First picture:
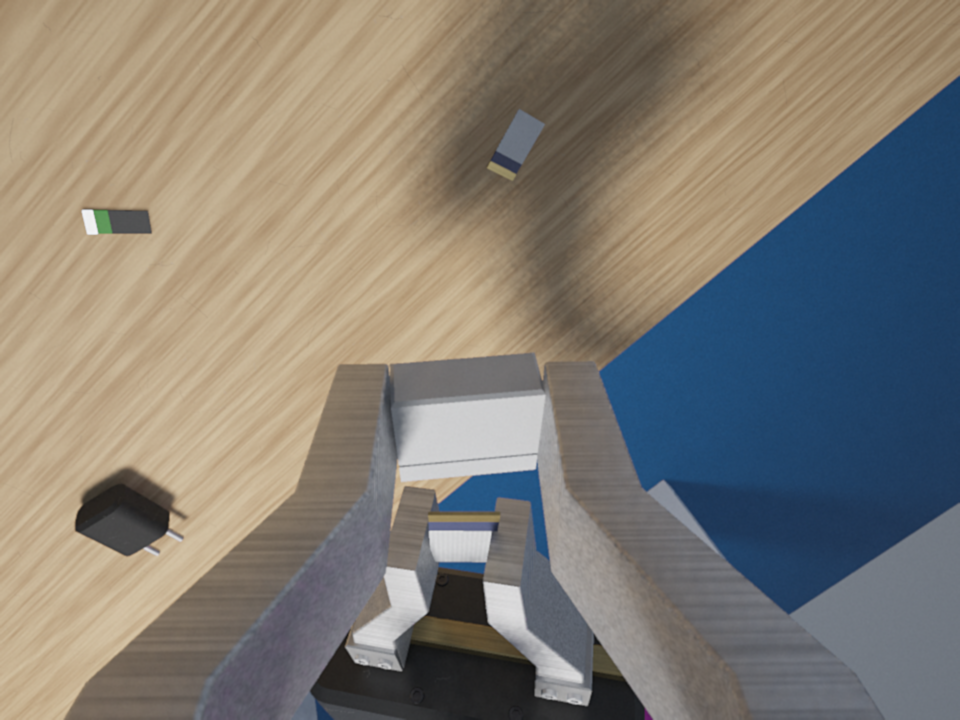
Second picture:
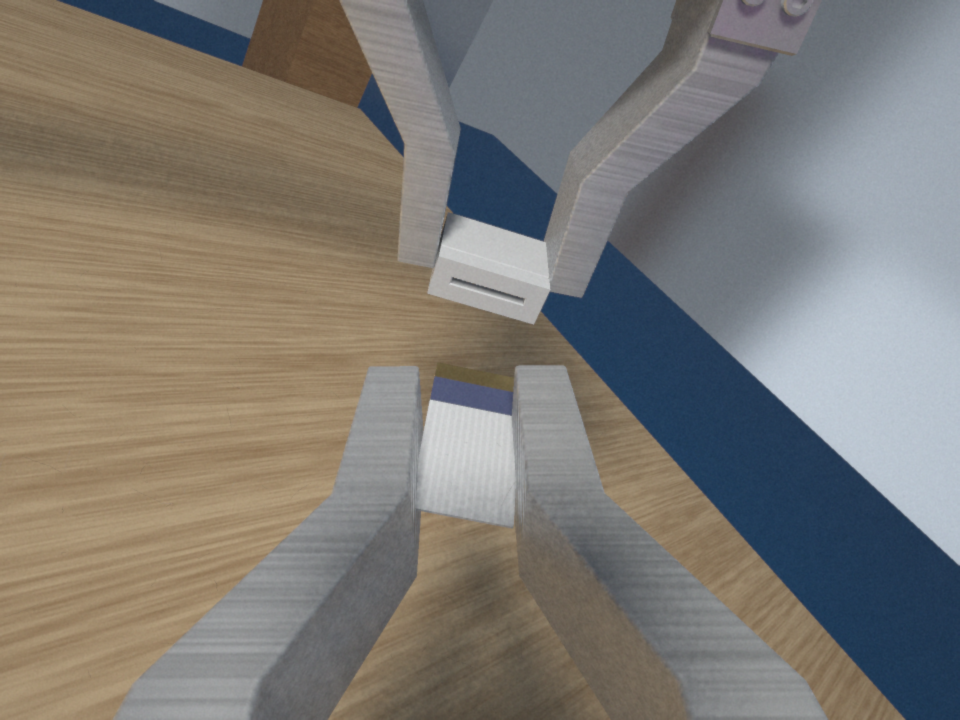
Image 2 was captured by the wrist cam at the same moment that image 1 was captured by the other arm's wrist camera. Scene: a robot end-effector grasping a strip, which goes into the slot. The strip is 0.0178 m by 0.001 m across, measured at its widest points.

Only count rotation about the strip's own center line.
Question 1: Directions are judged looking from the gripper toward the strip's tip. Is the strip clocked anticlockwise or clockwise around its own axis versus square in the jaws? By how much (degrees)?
10.5° clockwise
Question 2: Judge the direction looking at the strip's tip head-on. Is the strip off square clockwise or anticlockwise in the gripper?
Anticlockwise
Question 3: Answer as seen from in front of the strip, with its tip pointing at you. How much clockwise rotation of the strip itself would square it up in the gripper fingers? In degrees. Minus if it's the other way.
10.5
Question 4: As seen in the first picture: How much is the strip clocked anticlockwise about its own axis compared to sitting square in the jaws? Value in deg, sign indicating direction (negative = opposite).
10.5
